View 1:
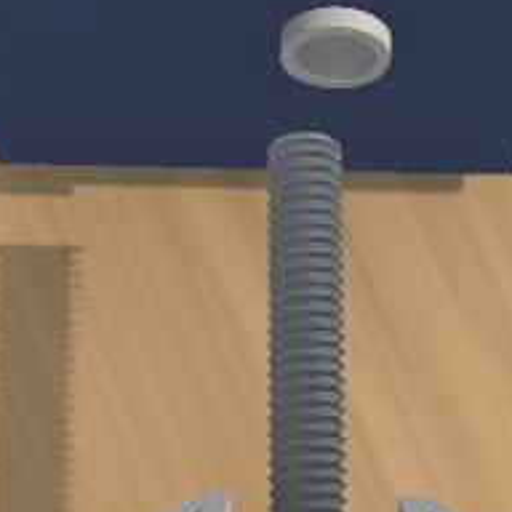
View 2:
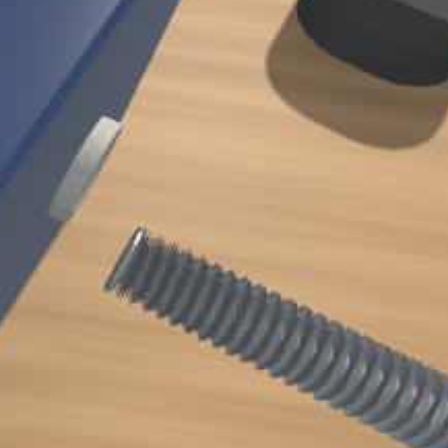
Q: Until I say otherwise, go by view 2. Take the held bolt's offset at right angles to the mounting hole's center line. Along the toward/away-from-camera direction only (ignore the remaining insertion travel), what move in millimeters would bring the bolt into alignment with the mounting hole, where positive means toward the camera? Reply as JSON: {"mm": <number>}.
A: {"mm": 5}
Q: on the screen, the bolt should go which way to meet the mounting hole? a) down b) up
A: b
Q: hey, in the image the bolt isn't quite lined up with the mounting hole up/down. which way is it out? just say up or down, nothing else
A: down
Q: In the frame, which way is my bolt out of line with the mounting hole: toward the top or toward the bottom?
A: bottom
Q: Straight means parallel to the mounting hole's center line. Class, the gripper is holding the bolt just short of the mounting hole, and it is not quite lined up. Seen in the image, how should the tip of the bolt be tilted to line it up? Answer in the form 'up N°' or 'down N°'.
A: up 1.5°
